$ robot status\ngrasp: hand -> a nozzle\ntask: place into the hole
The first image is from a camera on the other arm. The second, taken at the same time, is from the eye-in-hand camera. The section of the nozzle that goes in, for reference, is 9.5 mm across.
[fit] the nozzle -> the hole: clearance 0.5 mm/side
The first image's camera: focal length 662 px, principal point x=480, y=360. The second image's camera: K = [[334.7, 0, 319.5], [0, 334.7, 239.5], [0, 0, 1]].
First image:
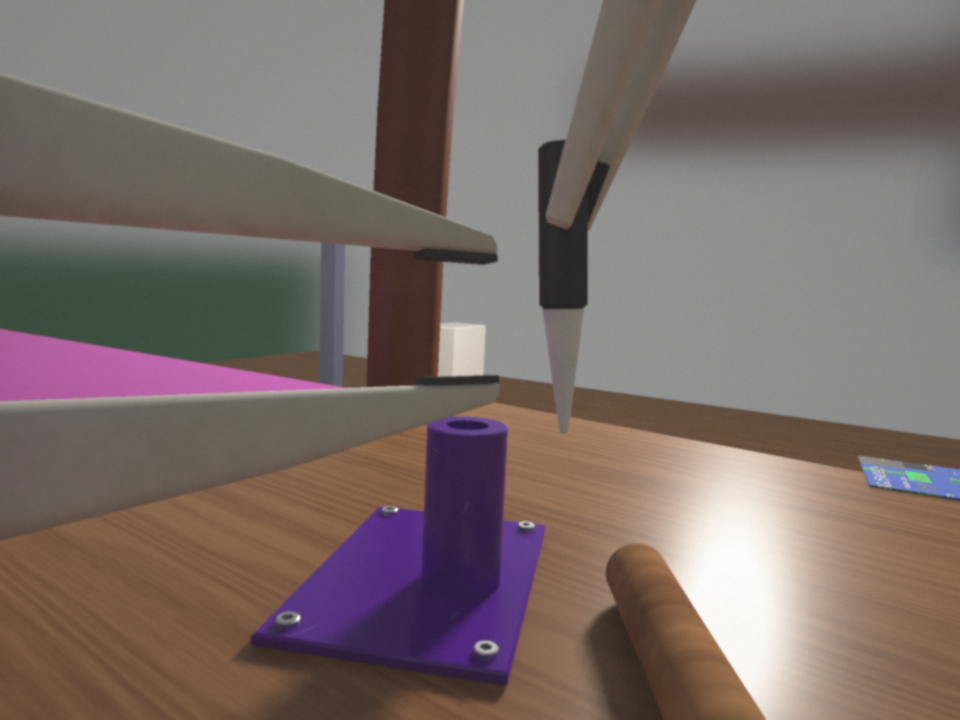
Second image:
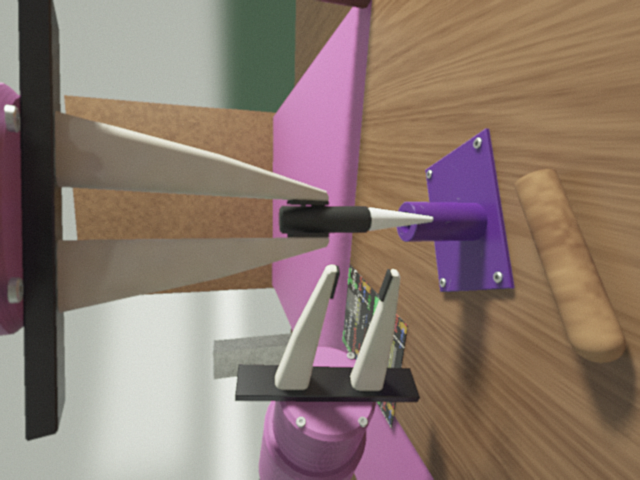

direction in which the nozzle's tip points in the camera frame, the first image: [0.02, 0.99, 0.11]
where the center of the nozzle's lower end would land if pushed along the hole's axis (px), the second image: x=434, y=219
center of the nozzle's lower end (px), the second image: x=431, y=219
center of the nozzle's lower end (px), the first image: x=563, y=432
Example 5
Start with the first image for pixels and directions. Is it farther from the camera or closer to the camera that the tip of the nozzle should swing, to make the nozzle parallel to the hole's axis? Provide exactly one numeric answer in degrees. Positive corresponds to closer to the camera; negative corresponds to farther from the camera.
-1
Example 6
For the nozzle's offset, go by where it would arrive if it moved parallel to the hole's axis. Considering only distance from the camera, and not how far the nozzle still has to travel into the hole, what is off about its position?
It is too close to the camera
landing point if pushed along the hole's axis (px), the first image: x=563, y=438
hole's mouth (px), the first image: x=467, y=425
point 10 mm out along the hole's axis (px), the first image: x=469, y=384
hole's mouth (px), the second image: x=405, y=222
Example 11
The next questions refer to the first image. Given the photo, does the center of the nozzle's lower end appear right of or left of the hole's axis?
right
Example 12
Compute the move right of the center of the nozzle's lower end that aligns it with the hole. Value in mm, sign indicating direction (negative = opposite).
-23
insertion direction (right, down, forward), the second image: [0.96, -0.02, 0.26]
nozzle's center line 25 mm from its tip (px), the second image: x=376, y=219
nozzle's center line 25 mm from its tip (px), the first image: x=563, y=324
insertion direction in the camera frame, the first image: [-0.05, 0.99, 0.13]
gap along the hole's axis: 1 mm
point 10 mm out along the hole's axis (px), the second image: x=387, y=222
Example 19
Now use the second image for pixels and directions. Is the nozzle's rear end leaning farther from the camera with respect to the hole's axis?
yes
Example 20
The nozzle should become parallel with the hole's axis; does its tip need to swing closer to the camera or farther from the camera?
farther
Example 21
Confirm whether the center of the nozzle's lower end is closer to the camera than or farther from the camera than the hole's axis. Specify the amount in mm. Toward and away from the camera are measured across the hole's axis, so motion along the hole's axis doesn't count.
24 mm closer
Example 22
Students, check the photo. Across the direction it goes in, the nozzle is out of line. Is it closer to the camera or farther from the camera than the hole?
Closer
